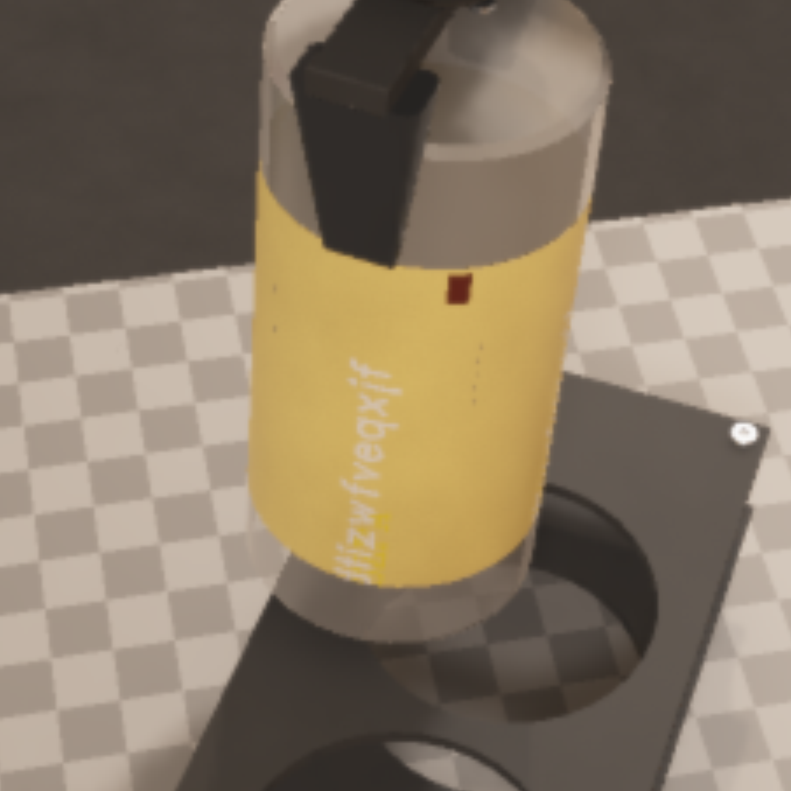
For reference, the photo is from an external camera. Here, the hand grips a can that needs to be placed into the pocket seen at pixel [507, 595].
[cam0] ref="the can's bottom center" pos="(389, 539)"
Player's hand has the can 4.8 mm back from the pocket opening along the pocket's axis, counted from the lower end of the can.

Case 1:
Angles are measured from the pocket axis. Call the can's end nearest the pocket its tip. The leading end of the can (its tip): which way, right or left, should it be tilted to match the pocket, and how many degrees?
Right, 3°

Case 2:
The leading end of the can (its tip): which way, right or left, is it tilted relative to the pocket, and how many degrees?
Left, 3°

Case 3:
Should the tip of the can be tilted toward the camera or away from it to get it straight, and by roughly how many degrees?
Away from the camera, 6°

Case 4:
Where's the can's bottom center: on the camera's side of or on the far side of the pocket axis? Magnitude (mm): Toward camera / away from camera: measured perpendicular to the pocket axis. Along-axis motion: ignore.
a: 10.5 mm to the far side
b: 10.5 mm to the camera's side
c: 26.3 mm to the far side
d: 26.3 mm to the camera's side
a

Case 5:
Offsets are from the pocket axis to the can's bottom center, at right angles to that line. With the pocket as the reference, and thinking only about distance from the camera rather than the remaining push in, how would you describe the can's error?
Further from the camera than the target

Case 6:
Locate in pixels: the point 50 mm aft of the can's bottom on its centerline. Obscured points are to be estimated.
(405, 379)

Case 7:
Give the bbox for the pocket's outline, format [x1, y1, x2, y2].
[355, 477, 657, 723]

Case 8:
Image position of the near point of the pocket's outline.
(503, 722)

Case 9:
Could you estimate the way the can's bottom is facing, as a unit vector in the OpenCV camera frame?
[-0.10, 0.70, 0.71]

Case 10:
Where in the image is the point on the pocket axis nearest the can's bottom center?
(508, 582)

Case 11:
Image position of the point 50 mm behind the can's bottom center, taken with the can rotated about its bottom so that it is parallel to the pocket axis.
(391, 395)

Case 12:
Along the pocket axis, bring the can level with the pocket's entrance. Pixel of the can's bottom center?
(389, 552)

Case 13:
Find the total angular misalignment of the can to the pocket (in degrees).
6°
